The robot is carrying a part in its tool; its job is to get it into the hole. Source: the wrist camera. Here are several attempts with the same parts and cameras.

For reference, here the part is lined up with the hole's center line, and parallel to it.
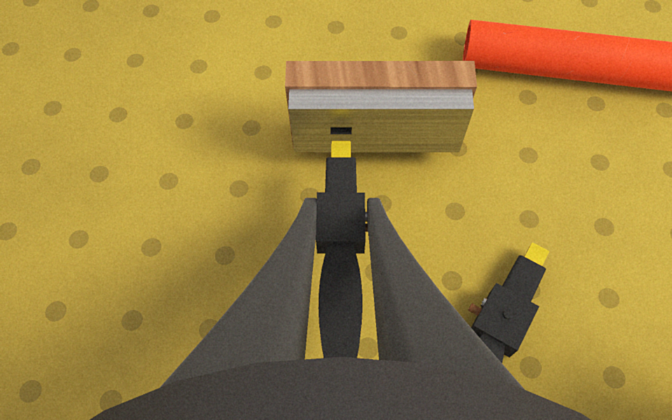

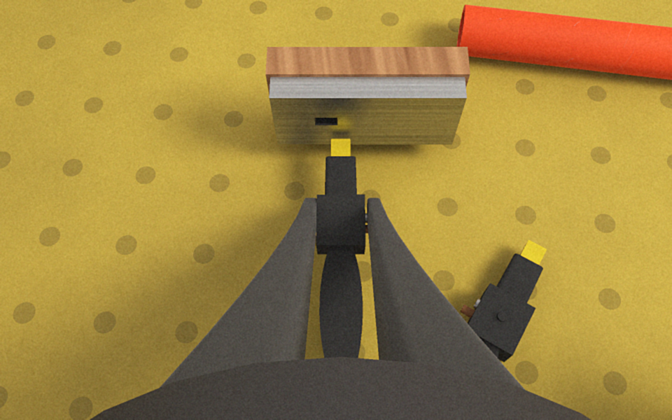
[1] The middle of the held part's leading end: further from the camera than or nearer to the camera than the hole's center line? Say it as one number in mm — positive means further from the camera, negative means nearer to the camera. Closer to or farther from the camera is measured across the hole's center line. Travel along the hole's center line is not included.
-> 7.2
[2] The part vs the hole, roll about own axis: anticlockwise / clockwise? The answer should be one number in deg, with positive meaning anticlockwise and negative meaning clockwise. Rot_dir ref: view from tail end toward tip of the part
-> 0

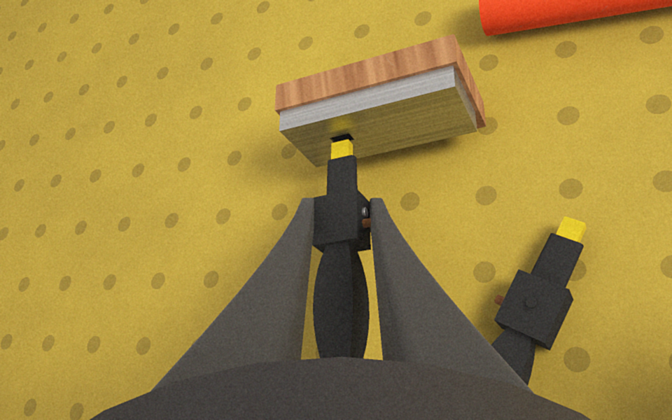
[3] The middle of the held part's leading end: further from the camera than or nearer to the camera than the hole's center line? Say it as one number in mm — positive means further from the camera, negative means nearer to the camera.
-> -0.1
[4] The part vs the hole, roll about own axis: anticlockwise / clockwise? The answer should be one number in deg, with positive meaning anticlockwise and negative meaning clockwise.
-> 0

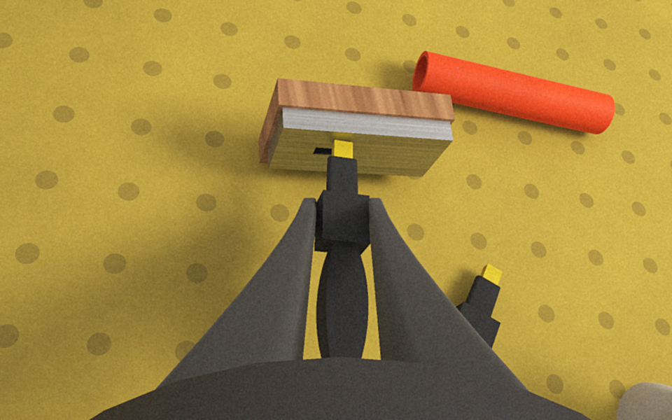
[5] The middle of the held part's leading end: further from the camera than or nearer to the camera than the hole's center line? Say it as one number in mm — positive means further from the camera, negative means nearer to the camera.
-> -3.7
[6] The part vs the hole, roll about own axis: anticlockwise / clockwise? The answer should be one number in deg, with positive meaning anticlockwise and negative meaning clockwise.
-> 1

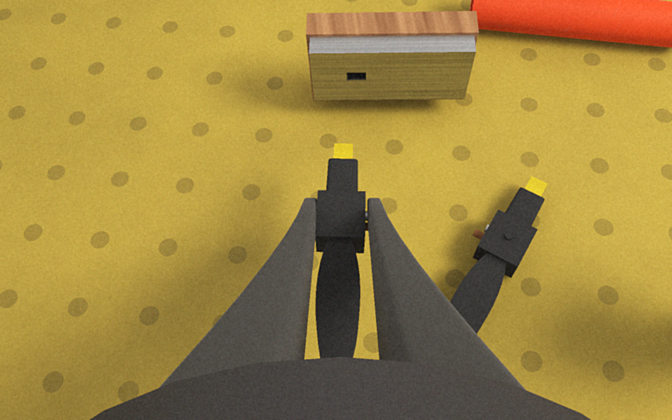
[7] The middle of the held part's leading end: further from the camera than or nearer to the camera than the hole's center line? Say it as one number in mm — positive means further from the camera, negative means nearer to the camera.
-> -5.8
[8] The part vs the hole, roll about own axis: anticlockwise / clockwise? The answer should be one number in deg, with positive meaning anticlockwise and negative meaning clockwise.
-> -2

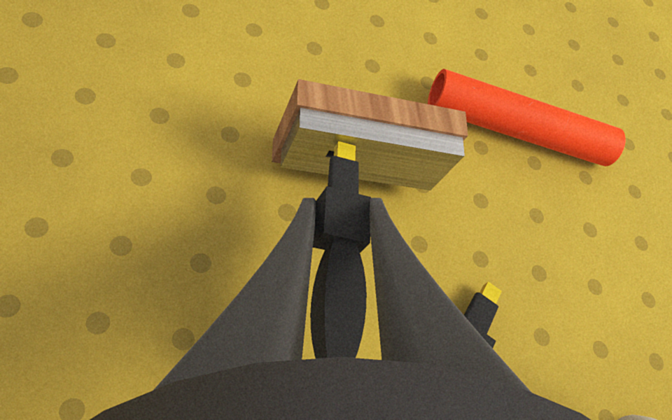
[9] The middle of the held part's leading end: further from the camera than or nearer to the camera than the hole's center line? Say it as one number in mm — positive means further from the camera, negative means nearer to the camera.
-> -5.1
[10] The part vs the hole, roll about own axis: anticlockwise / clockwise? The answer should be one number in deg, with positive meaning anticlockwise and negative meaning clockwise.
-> -4

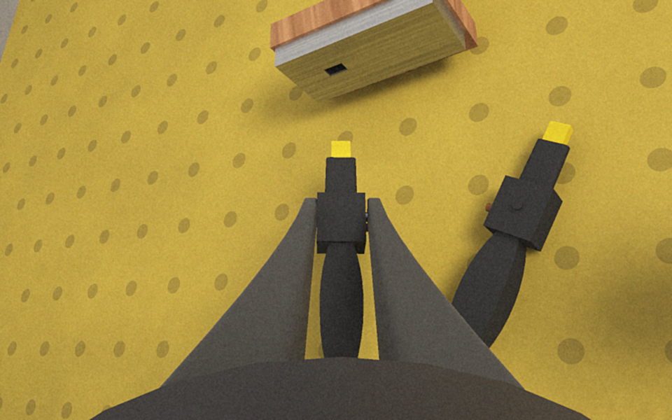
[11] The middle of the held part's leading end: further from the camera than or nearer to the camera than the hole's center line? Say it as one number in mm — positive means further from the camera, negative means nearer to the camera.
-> 1.6
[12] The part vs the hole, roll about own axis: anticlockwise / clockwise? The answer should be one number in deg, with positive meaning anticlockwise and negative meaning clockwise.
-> -33

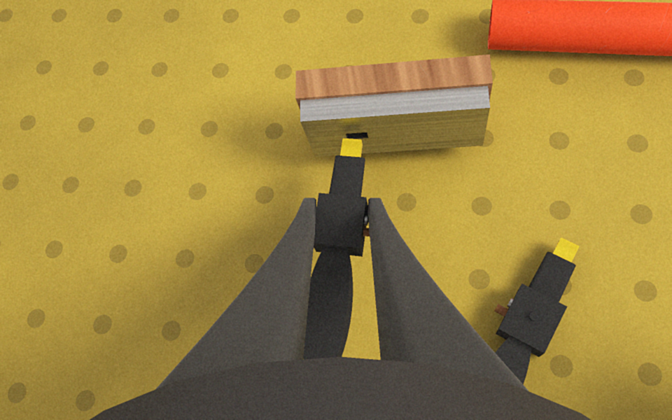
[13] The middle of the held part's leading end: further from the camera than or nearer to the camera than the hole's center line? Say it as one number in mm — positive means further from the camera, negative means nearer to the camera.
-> -1.4
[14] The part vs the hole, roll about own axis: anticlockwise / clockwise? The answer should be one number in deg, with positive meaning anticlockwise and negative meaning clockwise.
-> -1
